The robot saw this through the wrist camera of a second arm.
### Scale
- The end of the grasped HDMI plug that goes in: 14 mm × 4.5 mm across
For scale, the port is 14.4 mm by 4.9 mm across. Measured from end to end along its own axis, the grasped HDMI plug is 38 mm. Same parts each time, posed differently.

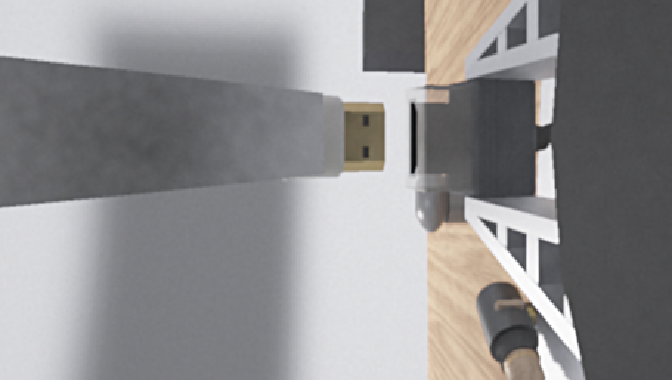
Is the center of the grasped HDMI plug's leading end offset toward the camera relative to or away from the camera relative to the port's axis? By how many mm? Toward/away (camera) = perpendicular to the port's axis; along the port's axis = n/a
away, 5.6 mm
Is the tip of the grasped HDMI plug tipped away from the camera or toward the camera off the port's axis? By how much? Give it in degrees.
away, 1 degree
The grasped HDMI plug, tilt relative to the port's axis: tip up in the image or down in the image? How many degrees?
0 degrees

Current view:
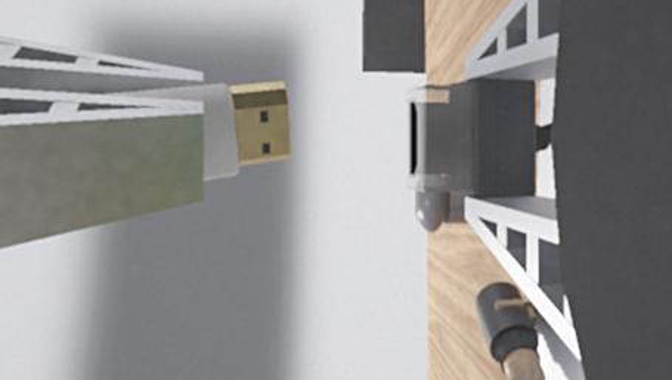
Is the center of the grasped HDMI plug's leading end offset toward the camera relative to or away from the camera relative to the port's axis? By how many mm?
toward, 4.3 mm
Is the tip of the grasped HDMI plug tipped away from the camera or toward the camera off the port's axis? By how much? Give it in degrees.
away, 1 degree
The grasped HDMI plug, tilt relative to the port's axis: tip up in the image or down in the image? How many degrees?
up, 8 degrees

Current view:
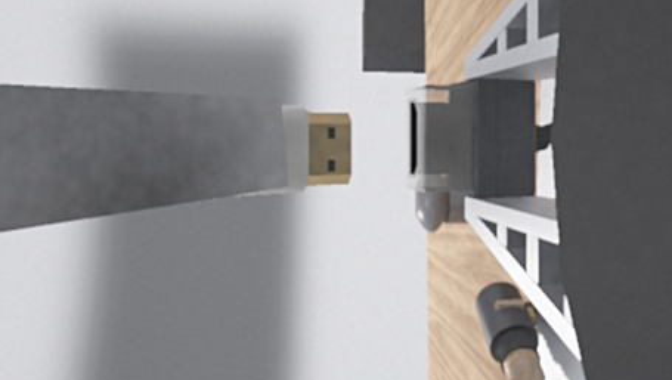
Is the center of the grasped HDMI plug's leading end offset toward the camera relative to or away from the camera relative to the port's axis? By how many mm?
away, 4.2 mm
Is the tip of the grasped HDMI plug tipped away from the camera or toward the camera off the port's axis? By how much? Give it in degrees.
away, 6 degrees
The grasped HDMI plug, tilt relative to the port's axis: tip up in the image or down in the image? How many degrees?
0 degrees

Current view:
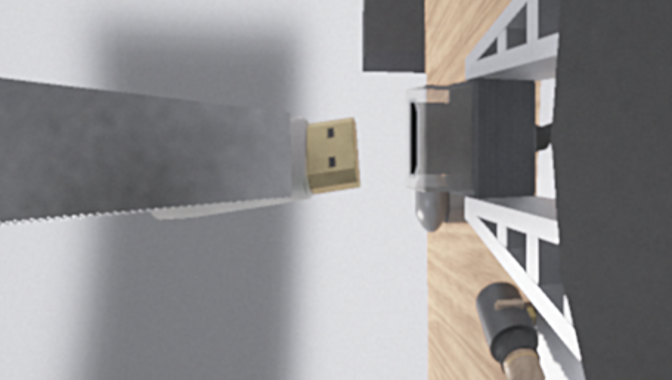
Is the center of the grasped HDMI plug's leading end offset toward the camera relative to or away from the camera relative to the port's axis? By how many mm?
toward, 0.5 mm
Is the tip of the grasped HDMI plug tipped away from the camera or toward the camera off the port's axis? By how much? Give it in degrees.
toward, 23 degrees
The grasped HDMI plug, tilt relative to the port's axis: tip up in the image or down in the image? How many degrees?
up, 9 degrees

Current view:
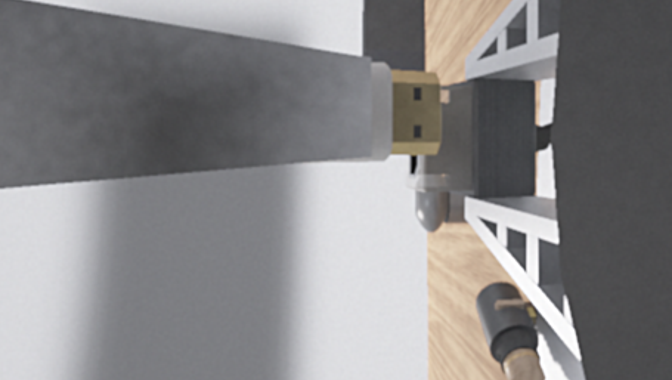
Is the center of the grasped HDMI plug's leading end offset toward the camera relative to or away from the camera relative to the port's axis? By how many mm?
toward, 15.5 mm
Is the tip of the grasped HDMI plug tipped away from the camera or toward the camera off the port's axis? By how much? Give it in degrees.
0 degrees
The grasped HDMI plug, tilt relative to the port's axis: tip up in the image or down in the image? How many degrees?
0 degrees

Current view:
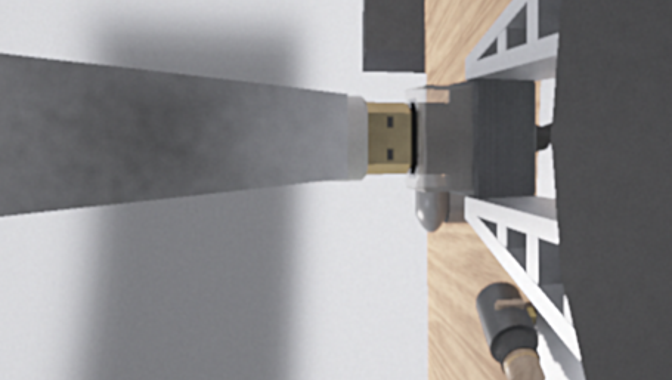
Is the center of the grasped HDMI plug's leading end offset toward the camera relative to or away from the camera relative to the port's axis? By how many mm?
0.0 mm
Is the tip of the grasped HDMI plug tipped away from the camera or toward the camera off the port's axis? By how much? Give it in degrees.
0 degrees
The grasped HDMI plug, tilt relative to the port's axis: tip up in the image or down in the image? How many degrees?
0 degrees

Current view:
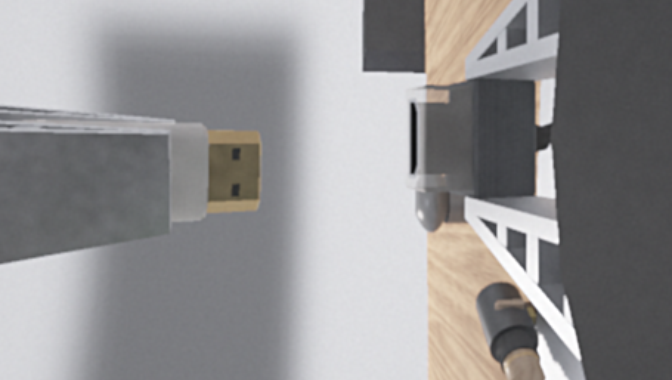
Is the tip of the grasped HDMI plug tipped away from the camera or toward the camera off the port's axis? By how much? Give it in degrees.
away, 11 degrees
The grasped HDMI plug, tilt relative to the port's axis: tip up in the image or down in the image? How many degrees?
0 degrees
